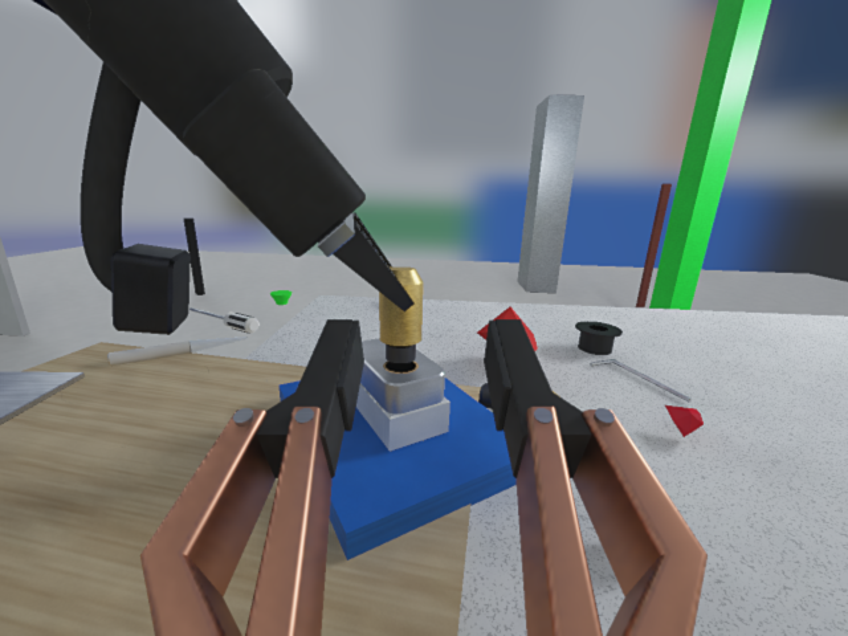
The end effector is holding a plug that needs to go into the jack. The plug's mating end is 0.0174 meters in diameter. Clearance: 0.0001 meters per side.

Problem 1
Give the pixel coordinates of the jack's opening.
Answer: (400, 365)
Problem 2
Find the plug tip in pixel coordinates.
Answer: (400, 361)
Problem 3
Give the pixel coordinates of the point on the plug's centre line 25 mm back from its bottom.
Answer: (400, 320)
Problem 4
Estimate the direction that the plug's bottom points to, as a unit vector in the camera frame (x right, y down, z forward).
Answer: [-0.02, 0.97, 0.26]
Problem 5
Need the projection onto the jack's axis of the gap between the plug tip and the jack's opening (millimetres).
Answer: 0
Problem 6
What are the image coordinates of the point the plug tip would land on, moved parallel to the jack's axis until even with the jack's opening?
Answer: (400, 362)
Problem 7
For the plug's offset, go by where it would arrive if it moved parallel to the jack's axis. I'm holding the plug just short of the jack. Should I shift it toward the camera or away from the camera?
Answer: I should shift it toward the camera.
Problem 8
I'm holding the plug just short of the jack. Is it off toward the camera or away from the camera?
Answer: It's off away from the camera.
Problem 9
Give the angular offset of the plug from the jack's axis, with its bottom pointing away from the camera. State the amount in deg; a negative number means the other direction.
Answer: -3
